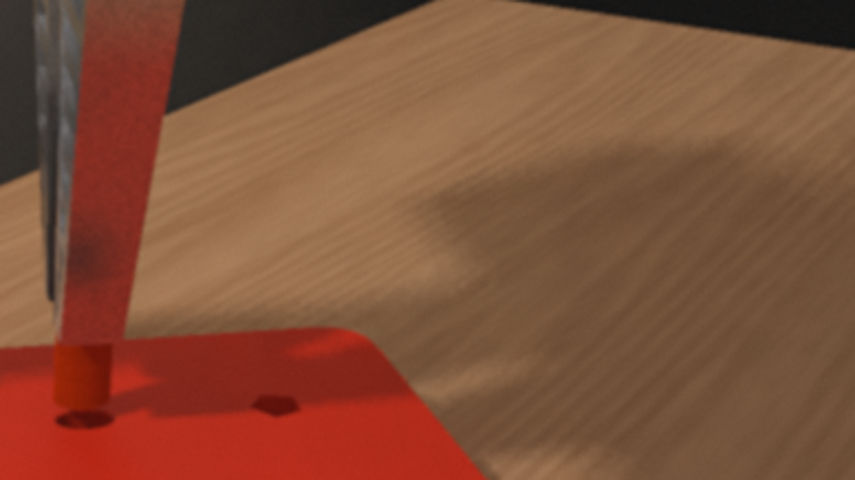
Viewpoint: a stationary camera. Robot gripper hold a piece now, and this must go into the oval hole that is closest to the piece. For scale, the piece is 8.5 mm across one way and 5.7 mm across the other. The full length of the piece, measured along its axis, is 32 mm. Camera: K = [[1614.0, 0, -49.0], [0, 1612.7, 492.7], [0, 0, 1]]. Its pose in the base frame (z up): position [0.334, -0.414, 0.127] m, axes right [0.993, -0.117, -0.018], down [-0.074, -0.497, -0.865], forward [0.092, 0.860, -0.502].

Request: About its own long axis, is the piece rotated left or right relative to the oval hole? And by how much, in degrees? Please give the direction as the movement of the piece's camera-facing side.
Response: left, 2°
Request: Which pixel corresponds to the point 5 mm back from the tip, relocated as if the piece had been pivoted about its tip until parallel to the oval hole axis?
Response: [82, 368]
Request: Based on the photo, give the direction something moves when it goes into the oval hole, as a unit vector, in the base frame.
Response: [0.00, 0.00, -1.00]
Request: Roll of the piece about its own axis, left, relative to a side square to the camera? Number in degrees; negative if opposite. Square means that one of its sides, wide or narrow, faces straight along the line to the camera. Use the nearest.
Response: -9
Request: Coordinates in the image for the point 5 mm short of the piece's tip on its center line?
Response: [82, 370]
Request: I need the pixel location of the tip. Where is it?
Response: [81, 399]
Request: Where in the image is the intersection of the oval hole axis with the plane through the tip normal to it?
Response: [85, 401]
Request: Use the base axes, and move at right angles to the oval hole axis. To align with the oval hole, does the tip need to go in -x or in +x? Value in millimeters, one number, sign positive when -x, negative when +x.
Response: -0.4
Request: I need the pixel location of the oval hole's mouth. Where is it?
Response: [85, 418]
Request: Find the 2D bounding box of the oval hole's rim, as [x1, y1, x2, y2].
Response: [55, 409, 114, 428]
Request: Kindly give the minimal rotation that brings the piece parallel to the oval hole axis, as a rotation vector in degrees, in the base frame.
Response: [-5, 0, 0]
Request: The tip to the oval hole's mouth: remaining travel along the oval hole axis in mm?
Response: 2.8 mm
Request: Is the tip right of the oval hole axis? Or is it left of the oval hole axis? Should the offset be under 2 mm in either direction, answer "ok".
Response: ok
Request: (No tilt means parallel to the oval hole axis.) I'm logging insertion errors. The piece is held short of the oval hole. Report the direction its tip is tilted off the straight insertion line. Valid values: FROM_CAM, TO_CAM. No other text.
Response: FROM_CAM
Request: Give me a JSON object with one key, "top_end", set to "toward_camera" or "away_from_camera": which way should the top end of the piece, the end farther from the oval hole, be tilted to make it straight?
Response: {"top_end": "away_from_camera"}
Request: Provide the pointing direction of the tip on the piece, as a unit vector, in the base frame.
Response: [0.00, 0.10, -1.00]
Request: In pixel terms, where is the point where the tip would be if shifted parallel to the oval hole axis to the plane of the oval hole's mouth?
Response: [81, 416]
